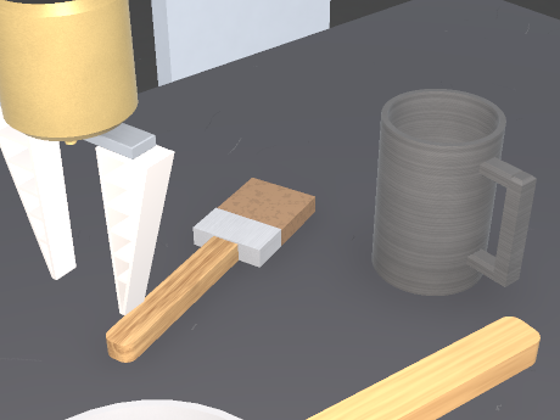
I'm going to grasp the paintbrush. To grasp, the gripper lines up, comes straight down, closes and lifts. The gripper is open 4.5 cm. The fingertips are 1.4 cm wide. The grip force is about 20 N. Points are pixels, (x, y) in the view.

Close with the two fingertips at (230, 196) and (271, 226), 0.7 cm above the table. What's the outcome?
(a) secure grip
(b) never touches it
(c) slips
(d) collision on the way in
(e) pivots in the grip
d
